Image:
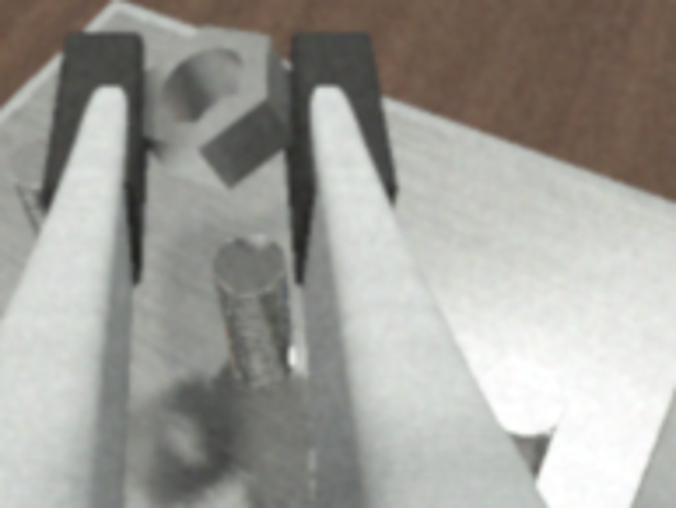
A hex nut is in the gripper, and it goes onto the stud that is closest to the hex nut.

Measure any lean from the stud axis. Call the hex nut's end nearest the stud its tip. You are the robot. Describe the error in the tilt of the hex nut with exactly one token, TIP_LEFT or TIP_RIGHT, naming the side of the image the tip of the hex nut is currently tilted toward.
TIP_RIGHT
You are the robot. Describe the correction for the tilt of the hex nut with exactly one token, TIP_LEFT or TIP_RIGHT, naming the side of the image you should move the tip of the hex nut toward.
TIP_LEFT
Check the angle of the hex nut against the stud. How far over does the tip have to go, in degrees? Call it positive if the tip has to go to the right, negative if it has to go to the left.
-20°
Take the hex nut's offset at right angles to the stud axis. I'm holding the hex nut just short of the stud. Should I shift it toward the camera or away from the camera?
I should shift it toward the camera.
